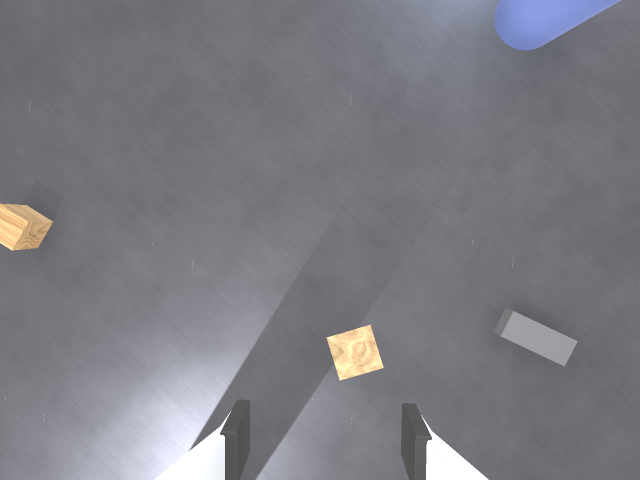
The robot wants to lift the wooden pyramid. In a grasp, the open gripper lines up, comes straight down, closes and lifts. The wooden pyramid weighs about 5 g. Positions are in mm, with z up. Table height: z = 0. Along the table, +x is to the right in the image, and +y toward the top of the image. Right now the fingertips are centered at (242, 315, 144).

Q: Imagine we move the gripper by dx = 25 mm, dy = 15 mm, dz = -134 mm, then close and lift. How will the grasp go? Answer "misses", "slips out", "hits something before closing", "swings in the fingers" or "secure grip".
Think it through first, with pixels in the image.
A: Open fingertips: (314, 318) and (399, 319)
Their height above the table: 10 mm
Way in: clear.
Between the pads: nothing. They close 8 mm short of it.
Answer: misses

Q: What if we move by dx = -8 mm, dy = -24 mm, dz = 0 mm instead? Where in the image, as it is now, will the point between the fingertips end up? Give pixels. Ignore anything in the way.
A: (308, 477)

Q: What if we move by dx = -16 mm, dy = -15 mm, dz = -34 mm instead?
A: (298, 419)
